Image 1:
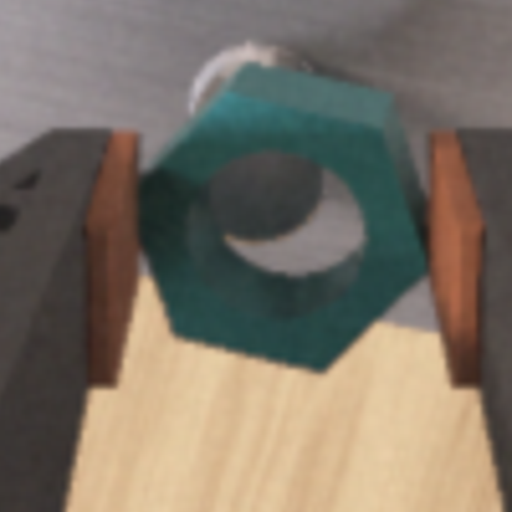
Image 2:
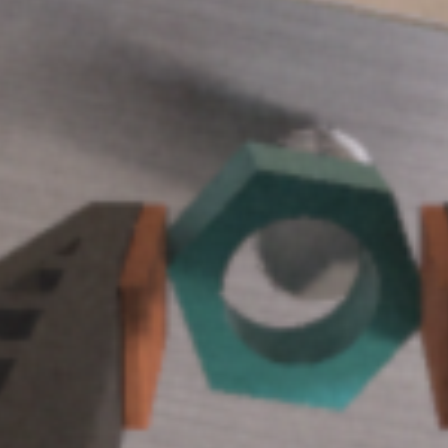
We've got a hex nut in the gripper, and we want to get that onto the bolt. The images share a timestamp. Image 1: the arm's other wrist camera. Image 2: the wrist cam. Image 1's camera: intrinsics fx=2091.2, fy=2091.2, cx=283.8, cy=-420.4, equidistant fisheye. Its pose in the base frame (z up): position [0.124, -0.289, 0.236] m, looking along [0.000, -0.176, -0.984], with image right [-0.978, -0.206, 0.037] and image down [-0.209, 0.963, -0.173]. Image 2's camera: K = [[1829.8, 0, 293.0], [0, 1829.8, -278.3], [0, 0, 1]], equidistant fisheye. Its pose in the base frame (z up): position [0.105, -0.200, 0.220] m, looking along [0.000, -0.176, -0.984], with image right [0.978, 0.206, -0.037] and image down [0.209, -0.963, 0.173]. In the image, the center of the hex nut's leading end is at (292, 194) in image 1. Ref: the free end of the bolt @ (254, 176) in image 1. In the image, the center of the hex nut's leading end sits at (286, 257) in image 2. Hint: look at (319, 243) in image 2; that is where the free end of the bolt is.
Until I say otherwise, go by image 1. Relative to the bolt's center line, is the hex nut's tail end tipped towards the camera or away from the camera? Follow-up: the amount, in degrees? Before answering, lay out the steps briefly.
If it were straight, the hex nut would be seen about 17° from end-on
It's seen about 18° from end-on
Its tail end leans 18 - 17 = 1° away from the camera, so its leading end points towards the camera
So: away, 1 deg

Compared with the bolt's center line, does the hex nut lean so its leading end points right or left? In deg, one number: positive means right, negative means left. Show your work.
Leading end at (292, 194)
10 mm back along its center line: (275, 235)
If it were straight, that would be at (293, 235)
The difference has a component of 17.3 px left
At about 14.2 px/mm, that's 17.3 / 14.2 = 1.2 mm
Its tail end leans asin(1.2 / 10) = 7° that way, so its leading end points right
So: 7
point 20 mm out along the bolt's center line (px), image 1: (250, 258)
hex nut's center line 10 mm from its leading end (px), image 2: (300, 292)
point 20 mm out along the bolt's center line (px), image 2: (322, 314)
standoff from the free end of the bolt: 4.6 mm
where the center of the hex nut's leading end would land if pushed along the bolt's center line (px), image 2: (286, 242)
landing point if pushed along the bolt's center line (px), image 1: (292, 177)
